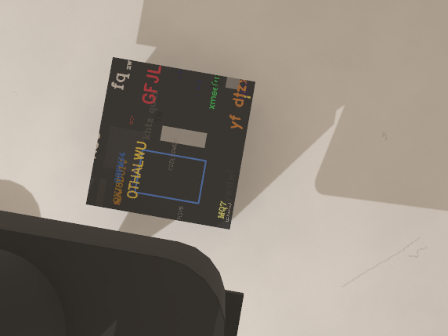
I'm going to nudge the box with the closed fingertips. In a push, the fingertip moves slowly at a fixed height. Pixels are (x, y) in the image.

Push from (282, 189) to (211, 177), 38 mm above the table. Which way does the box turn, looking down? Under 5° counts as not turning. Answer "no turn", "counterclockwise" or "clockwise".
clockwise
